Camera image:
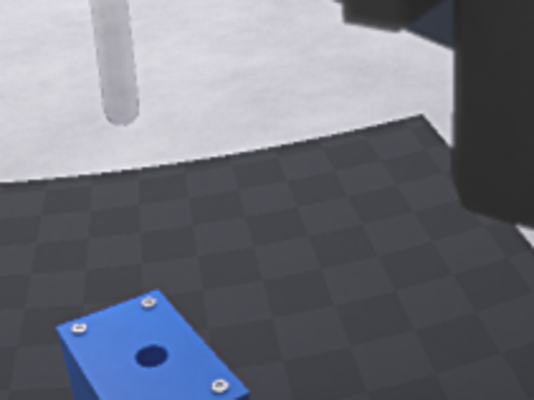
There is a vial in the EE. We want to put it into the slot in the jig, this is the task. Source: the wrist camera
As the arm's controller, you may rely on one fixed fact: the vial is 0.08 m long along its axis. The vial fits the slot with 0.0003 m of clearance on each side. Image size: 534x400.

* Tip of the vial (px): [123, 123]
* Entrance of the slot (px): [151, 356]
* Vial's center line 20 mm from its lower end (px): [114, 47]
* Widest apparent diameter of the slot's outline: 33 px
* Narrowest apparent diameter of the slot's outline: 21 px
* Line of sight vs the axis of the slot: 45°
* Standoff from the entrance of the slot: 75.4 mm
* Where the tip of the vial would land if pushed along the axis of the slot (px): [158, 347]
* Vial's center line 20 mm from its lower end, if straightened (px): [110, 46]
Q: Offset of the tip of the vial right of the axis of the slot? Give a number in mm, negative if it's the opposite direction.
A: 2.3
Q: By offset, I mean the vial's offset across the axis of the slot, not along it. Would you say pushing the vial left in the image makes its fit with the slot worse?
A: No
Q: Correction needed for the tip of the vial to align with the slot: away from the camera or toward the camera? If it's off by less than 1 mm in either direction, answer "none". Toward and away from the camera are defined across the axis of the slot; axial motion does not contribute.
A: Toward
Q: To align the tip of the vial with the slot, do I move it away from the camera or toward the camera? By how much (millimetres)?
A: Toward, 3.0 mm
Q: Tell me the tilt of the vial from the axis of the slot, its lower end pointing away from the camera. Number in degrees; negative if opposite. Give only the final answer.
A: 2
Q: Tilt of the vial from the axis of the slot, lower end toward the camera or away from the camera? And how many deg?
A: Away, 2°
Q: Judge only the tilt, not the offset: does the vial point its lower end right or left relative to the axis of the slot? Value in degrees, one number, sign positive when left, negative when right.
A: 2
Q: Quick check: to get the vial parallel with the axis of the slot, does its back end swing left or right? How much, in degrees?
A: Left, 2°
